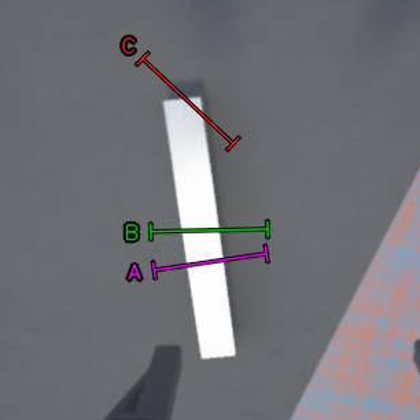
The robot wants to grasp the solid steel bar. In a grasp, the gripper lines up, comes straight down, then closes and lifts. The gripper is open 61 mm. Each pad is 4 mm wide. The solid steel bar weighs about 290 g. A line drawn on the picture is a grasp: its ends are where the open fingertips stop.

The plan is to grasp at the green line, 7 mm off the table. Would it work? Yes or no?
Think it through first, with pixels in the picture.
Open fingertips: [150, 231] and [267, 229]
Way in: clear.
The fingers overlap it by 8 mm from their tips.
Width at the pads: 17 mm
Once gripped, the pads press on it about 5° from head-on.
Weight: about 290 g
Center of mass: [202, 230], 1 mm horizontally from the middle of where it's gripped
The pads can hold that.
Answer: Yes
